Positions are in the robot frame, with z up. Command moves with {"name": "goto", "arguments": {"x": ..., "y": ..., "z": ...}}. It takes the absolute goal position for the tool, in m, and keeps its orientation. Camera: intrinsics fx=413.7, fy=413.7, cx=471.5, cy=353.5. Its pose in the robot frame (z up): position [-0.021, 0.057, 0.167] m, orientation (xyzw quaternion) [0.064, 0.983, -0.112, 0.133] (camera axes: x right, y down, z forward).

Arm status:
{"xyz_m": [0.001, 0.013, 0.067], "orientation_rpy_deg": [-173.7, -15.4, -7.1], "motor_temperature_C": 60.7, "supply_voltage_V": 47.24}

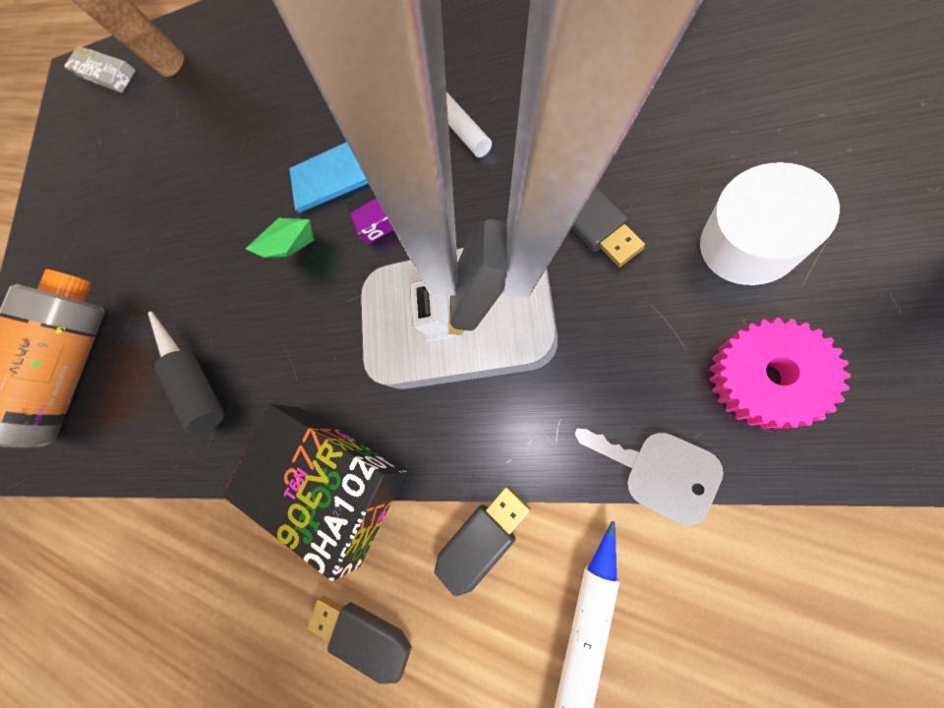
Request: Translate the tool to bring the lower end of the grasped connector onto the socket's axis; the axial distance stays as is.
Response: {"name": "goto", "arguments": {"x": 0.019, "y": -0.002, "z": 0.067}}
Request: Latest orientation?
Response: [-173.7, -15.4, -7.1]
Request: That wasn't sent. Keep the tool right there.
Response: {"name": "goto", "arguments": {"x": 0.001, "y": 0.013, "z": 0.067}}
